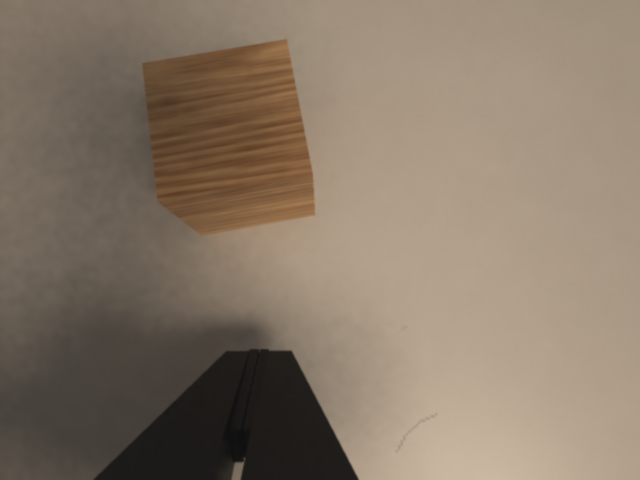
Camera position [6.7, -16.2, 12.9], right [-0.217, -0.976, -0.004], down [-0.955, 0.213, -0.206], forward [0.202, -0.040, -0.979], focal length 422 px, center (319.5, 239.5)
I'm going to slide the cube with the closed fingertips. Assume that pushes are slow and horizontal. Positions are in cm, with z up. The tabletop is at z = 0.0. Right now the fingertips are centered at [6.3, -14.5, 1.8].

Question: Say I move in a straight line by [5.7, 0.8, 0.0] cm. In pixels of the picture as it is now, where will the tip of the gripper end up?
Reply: [194, 162]

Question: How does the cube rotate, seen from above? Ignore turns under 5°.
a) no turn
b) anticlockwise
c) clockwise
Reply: c

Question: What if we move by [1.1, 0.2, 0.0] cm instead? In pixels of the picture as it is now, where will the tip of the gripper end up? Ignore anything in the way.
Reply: [245, 320]

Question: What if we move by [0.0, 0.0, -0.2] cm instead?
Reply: [261, 361]

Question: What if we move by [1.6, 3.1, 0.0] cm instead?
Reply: [133, 327]

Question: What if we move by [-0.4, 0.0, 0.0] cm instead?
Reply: [263, 376]
